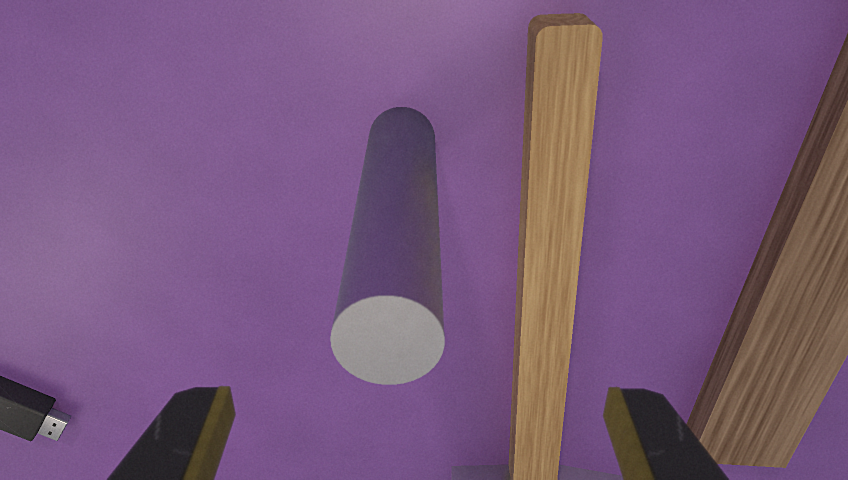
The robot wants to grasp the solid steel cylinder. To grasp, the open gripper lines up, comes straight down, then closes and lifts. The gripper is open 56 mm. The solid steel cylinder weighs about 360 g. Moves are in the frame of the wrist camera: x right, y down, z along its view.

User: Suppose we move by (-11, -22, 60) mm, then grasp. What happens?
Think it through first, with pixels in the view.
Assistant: Open fingertips: (261, 248) and (490, 249)
Their height above the table: 77 mm
Way in: clear.
The fingers overlap it by 33 mm from their tips.
Width at the pads: 23 mm
Once gripped, the pads press on it head-on.
Weight: about 360 g
Center of mass: (396, 213), 2 mm horizontally from the middle of where it's gripped
The pads can hold that.
Answer: It's held firmly, and lifts cleanly.

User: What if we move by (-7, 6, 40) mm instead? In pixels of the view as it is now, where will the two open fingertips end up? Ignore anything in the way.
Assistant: (257, 383) and (520, 383)

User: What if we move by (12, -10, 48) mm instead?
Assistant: (348, 304) and (597, 305)
